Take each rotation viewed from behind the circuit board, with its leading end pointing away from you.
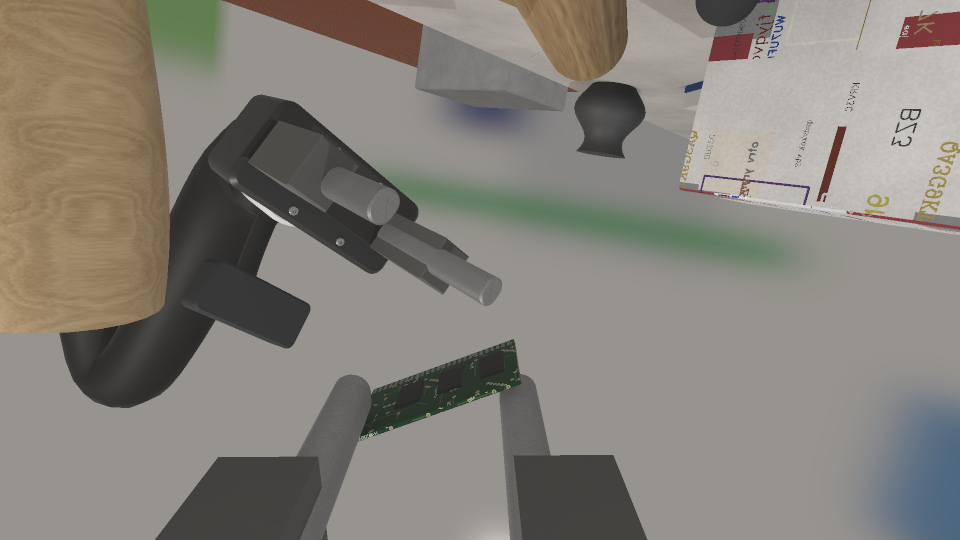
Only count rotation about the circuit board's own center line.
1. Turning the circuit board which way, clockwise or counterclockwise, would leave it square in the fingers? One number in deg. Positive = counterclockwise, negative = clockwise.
-21
